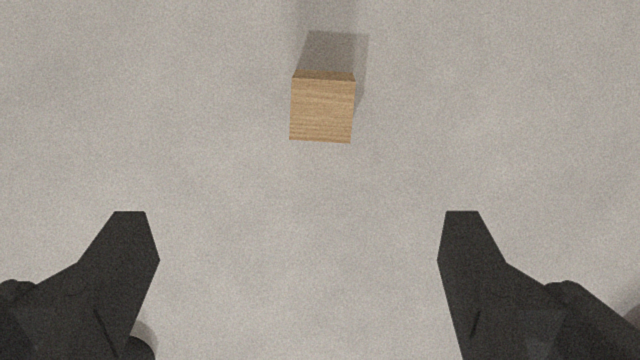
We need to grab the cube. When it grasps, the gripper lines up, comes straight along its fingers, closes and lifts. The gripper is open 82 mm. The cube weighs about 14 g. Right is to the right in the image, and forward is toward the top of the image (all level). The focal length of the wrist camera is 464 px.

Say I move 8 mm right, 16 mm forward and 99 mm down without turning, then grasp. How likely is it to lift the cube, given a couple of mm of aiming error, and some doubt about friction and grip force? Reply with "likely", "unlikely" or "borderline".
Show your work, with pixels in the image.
Open fingertips: (240, 107) and (414, 106)
Their height above the table: 18 mm
Way in: clear.
The fingers overlap it by 14 mm from their tips.
Width at the pads: 28 mm
Once gripped, the pads press on it head-on.
Weight: about 14 g
Center of mass: (322, 104)
The pads can hold that.
Answer: likely

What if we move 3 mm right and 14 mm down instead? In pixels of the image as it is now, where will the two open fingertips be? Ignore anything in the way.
(177, 216) and (439, 216)

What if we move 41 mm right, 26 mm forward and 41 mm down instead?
(301, 115) and (540, 113)

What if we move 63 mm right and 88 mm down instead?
(357, 147) and (537, 146)

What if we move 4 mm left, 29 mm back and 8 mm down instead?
(161, 304) and (414, 305)

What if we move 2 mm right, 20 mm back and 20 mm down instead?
(187, 260) and (428, 261)

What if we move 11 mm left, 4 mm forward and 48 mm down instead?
(169, 168) and (385, 167)

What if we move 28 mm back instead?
(165, 318) and (432, 319)
